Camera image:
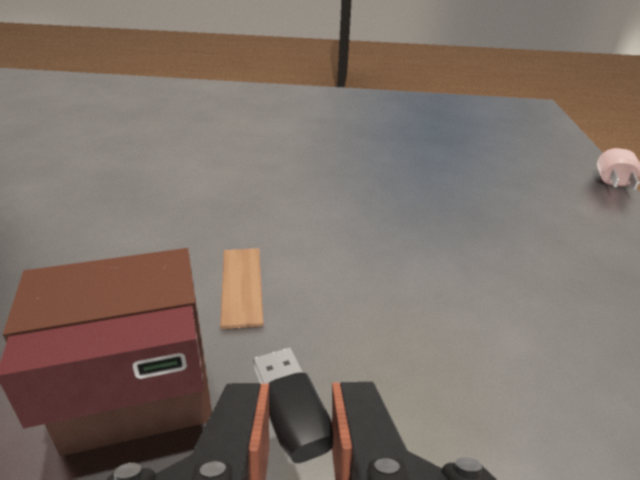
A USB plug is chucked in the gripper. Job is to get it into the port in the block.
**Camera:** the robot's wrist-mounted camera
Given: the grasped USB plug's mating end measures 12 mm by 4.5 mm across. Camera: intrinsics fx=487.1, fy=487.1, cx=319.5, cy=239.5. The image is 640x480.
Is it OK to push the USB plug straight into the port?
Not yet. Swing the USB plug's rear end 6° left, pivoting on its leading end. Shift the USB plug 33.1 mm left and 1.2 mm towards the camera. Then guide it straight in.
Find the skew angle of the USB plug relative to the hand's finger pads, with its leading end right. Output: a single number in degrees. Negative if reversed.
-21
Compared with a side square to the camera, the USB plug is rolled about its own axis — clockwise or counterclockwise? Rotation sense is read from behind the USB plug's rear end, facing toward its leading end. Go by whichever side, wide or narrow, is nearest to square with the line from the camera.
Clockwise
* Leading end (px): x=272, y=357
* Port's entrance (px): x=160, y=365
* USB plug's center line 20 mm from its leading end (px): x=295, y=408
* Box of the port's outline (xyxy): [136, 355, 183, 376]
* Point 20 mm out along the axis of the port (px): x=162, y=421
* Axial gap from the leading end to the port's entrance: 4.9 mm
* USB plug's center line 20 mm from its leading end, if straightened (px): x=287, y=410
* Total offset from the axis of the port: 33.1 mm
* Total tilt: 6°
